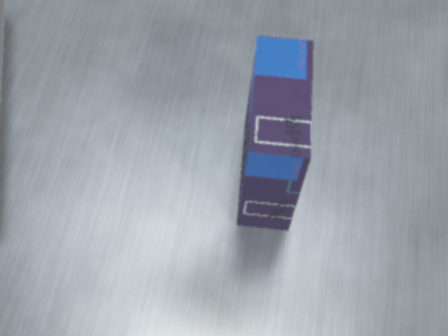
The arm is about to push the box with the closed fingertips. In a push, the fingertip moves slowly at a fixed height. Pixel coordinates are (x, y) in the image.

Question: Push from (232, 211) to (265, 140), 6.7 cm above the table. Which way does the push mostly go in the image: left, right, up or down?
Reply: up

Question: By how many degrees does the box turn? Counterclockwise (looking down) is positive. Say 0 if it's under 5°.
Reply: 0
